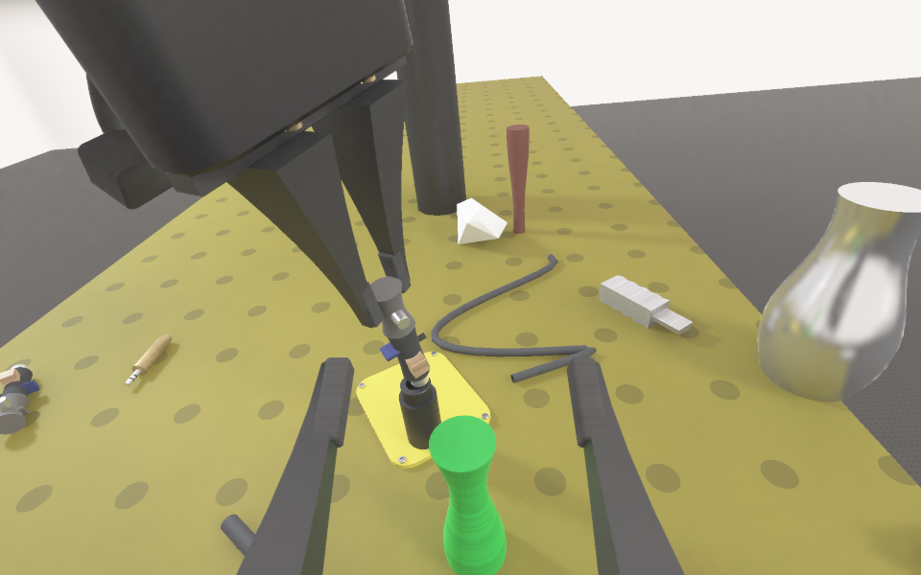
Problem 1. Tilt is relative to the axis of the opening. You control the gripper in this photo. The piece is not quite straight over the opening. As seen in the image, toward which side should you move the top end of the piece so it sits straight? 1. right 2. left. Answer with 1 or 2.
1
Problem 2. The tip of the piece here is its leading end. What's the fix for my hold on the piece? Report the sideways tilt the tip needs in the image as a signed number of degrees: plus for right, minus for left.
-7°
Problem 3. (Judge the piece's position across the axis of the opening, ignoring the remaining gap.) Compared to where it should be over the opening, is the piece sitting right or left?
right
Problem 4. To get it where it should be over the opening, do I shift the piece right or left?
left
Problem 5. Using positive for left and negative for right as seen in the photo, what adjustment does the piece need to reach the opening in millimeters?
+3 mm
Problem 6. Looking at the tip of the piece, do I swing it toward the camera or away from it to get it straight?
Toward
